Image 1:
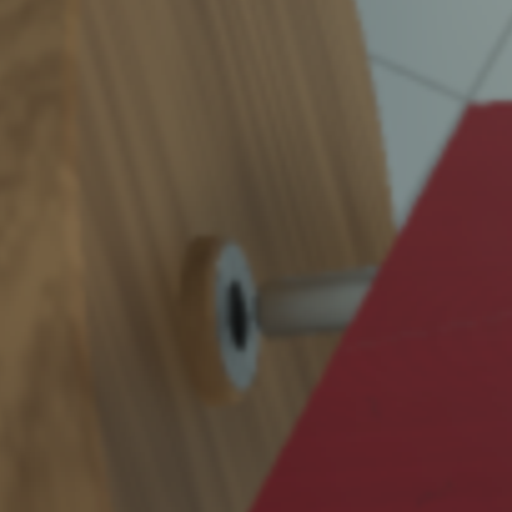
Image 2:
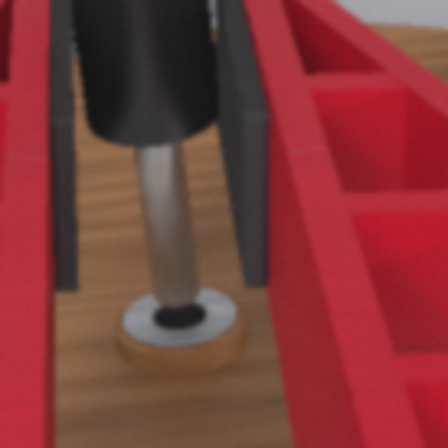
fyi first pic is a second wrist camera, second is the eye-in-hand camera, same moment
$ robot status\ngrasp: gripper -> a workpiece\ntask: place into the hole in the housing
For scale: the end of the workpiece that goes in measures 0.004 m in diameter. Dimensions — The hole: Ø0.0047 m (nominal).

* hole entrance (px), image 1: [237, 315]
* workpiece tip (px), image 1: [260, 310]
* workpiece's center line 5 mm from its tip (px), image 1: [330, 302]
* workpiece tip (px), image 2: [177, 298]
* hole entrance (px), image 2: [179, 316]
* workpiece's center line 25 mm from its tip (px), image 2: [143, 34]
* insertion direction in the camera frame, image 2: [0.12, 0.92, 0.37]
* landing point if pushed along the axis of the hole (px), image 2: [179, 315]
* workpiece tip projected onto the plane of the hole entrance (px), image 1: [237, 313]
